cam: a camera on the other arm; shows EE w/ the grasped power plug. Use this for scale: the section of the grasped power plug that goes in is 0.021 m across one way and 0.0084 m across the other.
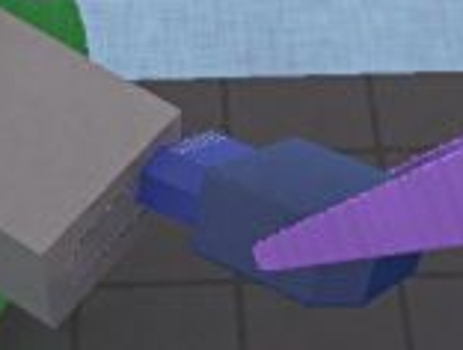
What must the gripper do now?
Tilt the grasped power plug's back end 6° toward the bottom of the picture and 6° away from the viewer, pivoting on its tip. Turn it 32° anticlockwise, as seen from its back end. Move the grasped power plug 12.3 mm toward the bottom of the picture and 6.8 mm toward the viewer. Then slide it straight in.
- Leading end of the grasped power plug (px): (178, 162)
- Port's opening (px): (116, 220)
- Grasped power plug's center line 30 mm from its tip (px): (346, 235)
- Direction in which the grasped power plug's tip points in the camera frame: [-0.82, -0.40, 0.40]
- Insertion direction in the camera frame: [-0.81, -0.50, 0.30]
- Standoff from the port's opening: 1.0 mm
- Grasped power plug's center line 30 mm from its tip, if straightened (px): (341, 258)
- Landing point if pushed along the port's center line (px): (172, 159)
